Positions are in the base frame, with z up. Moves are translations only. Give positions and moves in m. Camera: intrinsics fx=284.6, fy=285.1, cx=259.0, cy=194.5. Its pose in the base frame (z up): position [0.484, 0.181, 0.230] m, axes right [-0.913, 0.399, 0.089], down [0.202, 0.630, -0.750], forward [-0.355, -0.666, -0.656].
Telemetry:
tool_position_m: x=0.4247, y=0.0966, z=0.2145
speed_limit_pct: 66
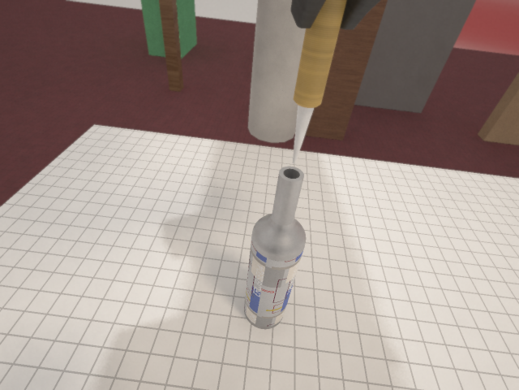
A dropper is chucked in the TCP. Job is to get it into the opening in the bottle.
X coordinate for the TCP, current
0.4247 m
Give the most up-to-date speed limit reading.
66%
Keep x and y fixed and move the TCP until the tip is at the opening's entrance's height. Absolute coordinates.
x=0.4247, y=0.0966, z=0.2087
